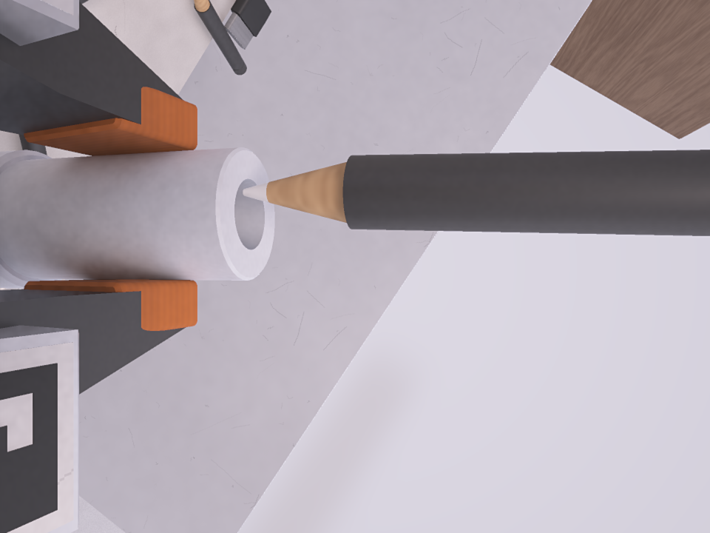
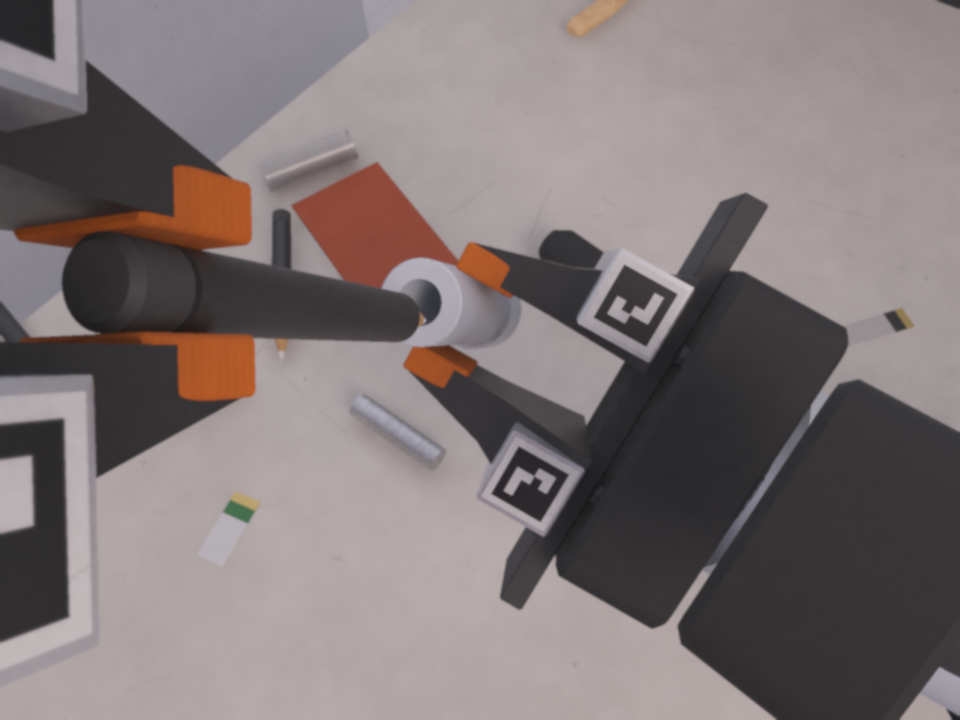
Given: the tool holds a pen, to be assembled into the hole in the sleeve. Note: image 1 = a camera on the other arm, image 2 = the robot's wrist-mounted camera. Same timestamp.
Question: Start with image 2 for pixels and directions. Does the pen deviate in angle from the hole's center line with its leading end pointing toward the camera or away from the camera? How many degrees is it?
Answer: away, 1°

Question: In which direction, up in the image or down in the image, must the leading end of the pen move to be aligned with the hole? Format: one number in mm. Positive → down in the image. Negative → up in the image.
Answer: -3.7

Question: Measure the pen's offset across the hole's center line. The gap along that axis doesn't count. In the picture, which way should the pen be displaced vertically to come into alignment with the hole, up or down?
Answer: Up

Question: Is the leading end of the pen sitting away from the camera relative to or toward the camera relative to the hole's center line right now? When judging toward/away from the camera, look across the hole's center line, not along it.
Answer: toward

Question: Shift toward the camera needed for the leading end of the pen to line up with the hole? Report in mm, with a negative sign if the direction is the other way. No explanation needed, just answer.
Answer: -1.4
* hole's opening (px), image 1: (250, 214)
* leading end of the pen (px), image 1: (244, 192)
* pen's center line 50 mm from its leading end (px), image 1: (647, 193)
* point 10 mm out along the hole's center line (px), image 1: (317, 212)
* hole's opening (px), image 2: (419, 302)
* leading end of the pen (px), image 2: (423, 320)
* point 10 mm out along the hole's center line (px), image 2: (400, 300)
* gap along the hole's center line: 0.4 mm
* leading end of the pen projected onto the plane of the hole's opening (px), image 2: (424, 320)
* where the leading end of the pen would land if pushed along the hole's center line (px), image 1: (241, 192)

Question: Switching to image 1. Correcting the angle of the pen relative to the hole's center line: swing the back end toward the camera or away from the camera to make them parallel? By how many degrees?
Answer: 0°

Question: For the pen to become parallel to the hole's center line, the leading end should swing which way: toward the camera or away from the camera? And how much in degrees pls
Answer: 0°
